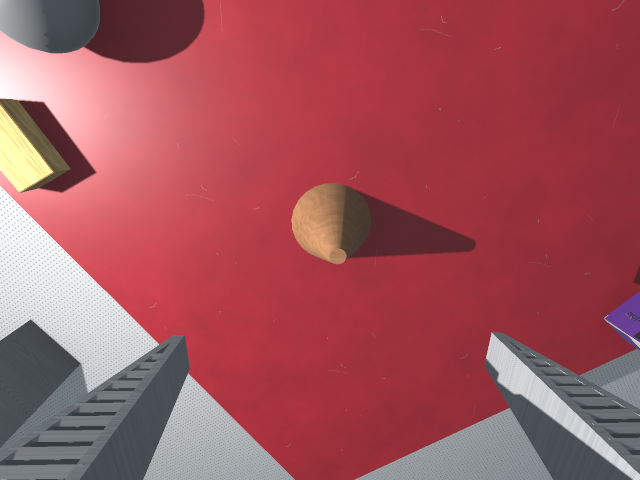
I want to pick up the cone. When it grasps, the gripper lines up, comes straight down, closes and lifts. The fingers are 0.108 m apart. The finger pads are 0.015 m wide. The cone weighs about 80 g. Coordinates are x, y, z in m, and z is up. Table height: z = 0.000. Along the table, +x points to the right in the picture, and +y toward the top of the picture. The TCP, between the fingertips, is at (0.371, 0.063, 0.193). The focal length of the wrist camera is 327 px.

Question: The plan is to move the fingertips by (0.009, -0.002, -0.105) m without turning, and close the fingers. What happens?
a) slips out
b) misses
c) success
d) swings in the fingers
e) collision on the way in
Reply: b
